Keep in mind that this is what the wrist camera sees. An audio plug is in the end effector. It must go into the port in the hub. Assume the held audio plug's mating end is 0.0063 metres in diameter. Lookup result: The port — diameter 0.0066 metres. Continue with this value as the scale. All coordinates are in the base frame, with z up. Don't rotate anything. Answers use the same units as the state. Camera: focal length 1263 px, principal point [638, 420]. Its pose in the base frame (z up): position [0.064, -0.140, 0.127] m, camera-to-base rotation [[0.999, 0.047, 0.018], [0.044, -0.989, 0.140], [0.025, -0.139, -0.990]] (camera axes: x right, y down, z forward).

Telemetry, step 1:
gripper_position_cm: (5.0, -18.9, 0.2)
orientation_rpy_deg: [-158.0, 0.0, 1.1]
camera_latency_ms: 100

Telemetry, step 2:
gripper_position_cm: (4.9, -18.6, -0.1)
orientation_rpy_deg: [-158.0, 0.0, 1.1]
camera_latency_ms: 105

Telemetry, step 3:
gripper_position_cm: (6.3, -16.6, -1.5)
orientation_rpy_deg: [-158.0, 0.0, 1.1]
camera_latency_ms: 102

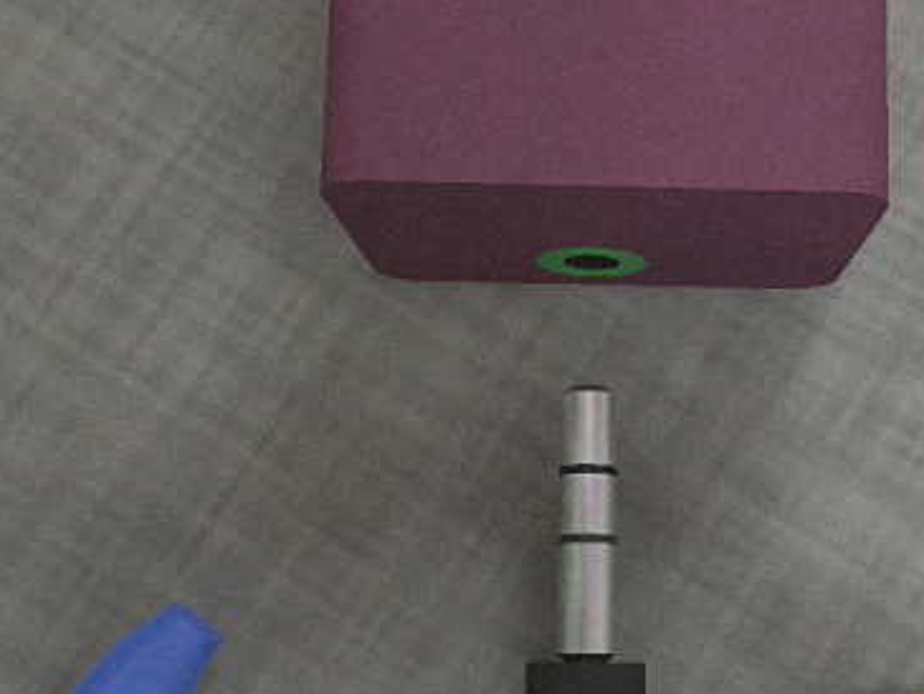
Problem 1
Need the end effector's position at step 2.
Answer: (4.9, -18.6, -0.1)

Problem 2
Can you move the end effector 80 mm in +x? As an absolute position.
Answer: (14.3, -16.6, -1.5)

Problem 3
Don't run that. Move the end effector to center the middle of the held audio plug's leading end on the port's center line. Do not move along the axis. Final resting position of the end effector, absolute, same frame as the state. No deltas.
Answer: (6.3, -16.6, -1.5)
